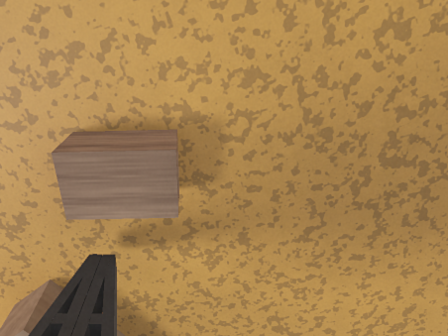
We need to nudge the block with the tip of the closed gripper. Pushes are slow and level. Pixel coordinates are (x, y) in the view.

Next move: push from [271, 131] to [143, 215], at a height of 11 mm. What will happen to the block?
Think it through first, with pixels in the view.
In the view, it goes mostly left.
The center of mass is at [123, 173].
The push's line passes below the center of mass.
Pushing left, below the center of mass, turns it clockwise.
Answer: It slides, and turns clockwise by about 35° (seen from above).
